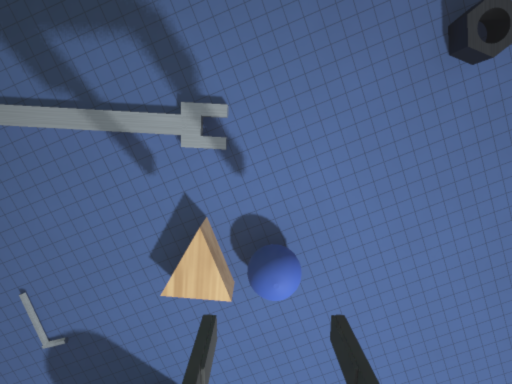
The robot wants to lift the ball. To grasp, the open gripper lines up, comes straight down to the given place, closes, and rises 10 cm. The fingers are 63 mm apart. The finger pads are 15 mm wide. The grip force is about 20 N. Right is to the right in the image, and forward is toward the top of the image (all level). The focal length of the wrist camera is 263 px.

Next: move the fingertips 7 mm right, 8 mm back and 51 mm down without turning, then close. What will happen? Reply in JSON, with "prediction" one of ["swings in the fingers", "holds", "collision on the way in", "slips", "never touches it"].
{"prediction": "never touches it"}
